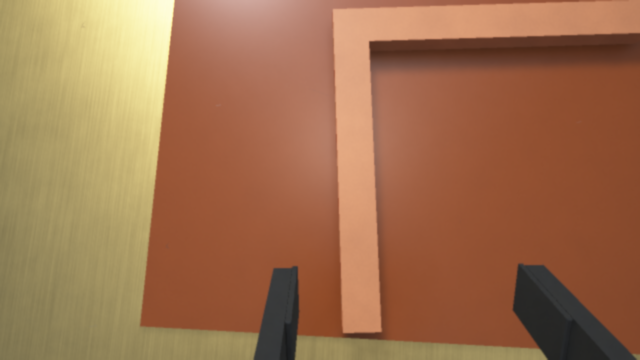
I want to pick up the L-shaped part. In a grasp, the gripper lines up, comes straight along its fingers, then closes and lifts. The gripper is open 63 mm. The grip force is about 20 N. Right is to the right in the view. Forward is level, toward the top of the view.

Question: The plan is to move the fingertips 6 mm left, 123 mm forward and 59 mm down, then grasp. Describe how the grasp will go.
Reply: The fingers miss it, and close on air.

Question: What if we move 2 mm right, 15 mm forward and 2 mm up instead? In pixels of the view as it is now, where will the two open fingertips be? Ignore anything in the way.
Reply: [303, 236] and [519, 234]

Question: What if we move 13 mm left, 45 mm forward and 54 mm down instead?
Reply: [276, 168] and [425, 166]

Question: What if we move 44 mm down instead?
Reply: [305, 278] and [468, 277]

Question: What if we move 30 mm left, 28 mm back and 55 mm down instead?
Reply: [232, 348] and [389, 347]

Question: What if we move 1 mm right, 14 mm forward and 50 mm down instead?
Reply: [309, 243] and [465, 241]

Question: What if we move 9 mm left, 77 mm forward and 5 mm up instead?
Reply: [270, 32] and [476, 29]

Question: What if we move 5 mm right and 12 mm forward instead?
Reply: [316, 247] and [530, 245]

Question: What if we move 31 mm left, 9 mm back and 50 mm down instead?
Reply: [228, 300] and [387, 298]
